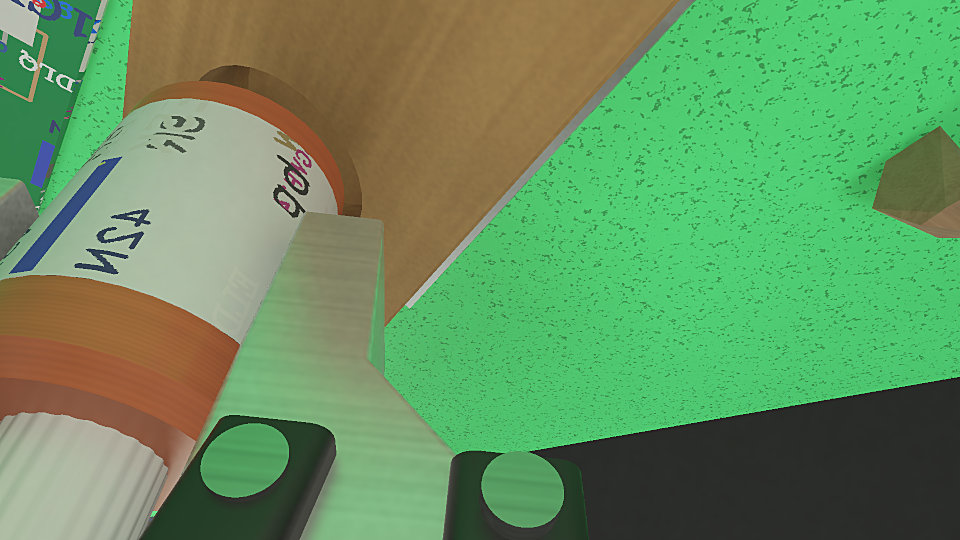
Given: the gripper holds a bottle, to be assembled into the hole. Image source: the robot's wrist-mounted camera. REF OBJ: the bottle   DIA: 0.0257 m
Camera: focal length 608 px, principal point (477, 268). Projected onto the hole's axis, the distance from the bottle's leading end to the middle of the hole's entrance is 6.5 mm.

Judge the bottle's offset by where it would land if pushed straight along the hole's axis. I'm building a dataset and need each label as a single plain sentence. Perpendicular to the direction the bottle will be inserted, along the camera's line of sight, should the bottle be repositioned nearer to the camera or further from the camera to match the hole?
It should be repositioned further from the camera.
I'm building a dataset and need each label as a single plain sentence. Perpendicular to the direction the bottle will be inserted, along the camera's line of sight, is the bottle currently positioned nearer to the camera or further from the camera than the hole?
It is positioned nearer to the camera.
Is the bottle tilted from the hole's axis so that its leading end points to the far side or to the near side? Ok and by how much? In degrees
far side, 14 degrees
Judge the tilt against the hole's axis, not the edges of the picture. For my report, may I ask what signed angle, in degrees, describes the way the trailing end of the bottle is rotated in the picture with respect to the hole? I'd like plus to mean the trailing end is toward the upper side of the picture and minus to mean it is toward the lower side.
-16°
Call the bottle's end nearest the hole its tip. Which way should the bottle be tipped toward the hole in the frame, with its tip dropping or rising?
dropping
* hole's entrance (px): (274, 165)
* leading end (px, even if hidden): (242, 168)
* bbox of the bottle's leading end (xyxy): [150, 88, 331, 234]
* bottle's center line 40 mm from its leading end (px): (66, 487)
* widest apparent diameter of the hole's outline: 218 px
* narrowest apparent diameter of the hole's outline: 125 px
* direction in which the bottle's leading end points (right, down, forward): [0.07, -0.72, 0.69]
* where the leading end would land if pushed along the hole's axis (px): (276, 143)
